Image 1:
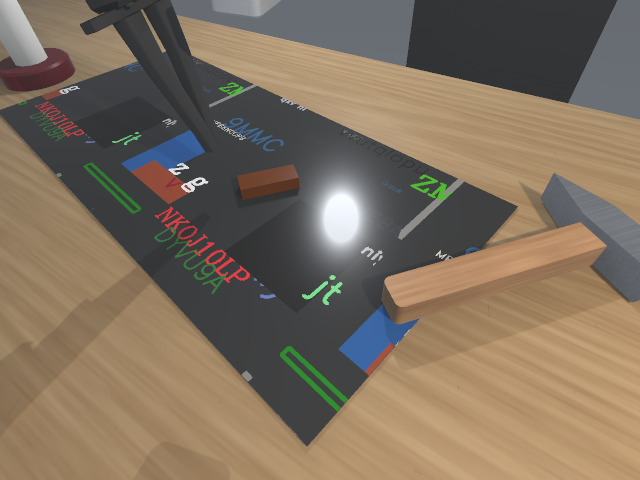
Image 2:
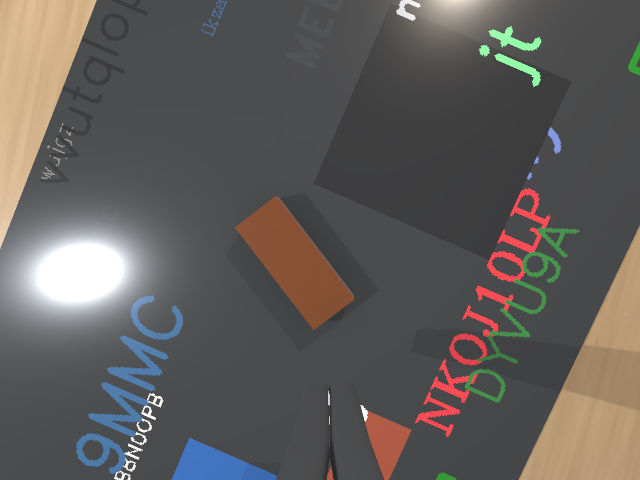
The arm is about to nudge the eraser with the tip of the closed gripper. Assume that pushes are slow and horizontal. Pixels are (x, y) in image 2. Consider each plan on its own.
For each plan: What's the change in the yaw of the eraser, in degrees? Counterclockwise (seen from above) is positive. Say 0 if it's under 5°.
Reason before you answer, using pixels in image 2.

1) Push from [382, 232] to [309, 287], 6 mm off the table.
Center of mass: [296, 261]
Looking along the push, its line passes 12 mm left of the center of mass.
Pushing on the left turns it clockwise.
Answer: -40

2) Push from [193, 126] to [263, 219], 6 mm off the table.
Center of mass: [296, 261]
The line of the push goes through the center of mass.
That leaves almost no lever to turn it.
Answer: 0

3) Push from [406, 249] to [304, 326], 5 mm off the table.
Center of mass: [296, 261]
Looking along the push, its line passes 24 mm left of the center of mass.
Pushing on the left turns it clockwise.
Answer: -50

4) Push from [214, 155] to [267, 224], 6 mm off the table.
Center of mass: [296, 261]
The line of the push goes through the center of mass.
That leaves almost no lever to turn it.
Answer: 0

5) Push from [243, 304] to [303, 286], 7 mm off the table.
Center of mass: [296, 261]
Looking along the push, its line passes 11 mm right of the center of mass.
Pushing on the right turns it counterclockwise.
Answer: 29

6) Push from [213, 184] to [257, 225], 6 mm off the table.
Center of mass: [296, 261]
The line of the push goes through the center of mass.
That leaves almost no lever to turn it.
Answer: 0
